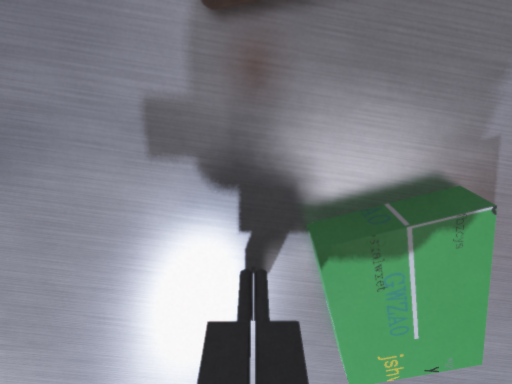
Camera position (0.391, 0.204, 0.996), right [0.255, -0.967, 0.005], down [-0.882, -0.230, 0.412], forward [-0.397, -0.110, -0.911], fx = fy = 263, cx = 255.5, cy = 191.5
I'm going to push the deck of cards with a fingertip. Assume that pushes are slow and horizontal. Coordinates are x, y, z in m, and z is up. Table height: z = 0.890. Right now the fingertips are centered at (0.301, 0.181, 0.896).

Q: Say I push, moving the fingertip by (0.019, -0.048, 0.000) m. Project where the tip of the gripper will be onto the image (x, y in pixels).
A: (358, 269)

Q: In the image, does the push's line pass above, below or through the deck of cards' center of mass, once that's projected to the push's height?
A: Above it

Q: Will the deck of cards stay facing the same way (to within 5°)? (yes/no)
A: no
